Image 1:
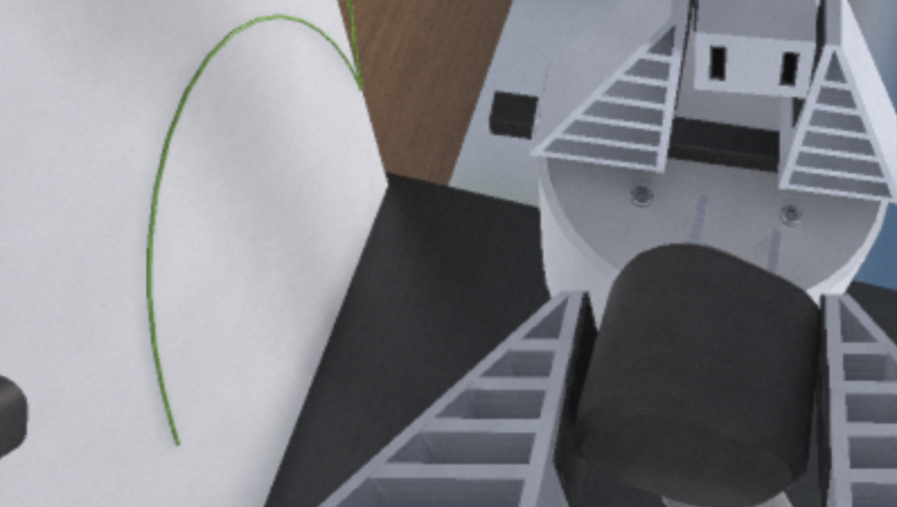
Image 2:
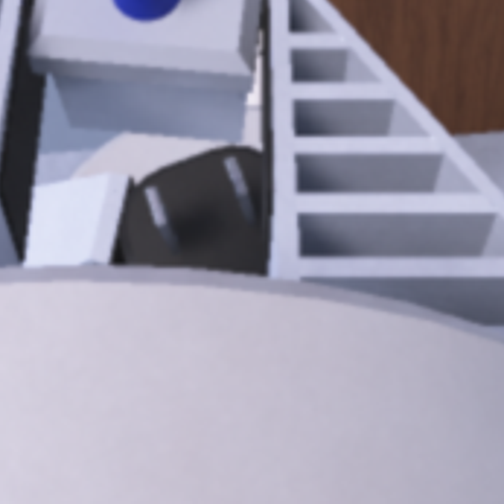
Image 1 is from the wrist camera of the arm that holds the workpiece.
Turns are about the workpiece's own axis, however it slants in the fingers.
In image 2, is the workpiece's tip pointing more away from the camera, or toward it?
Toward
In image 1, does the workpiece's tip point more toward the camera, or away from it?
Away
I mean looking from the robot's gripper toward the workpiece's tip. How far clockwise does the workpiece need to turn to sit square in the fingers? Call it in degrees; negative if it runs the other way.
-29.8
